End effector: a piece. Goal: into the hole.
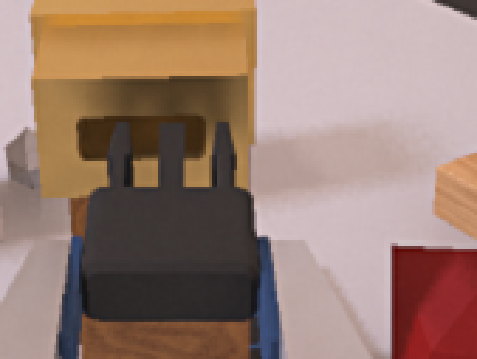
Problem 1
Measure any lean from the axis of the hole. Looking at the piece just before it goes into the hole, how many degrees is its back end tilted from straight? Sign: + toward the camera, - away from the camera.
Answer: -4°
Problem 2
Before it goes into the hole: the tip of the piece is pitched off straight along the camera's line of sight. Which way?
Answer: Toward the lens
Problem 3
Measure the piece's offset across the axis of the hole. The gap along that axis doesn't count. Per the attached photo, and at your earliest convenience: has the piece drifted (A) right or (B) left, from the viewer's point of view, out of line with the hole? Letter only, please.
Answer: A
